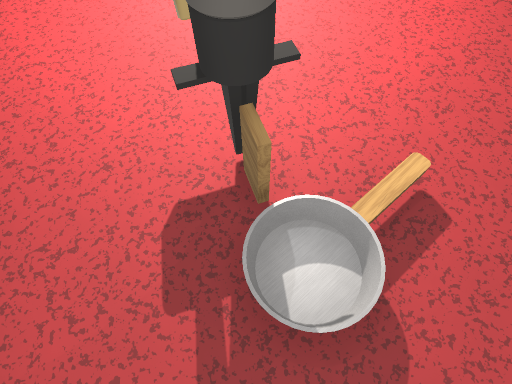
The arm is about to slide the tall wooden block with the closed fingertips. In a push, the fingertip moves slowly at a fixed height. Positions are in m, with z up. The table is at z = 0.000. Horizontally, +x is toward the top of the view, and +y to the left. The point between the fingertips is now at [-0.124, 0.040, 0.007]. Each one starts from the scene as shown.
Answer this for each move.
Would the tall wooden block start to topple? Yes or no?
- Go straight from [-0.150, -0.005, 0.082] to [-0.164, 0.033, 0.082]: Yes
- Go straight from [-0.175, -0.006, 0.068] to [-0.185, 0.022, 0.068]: Yes
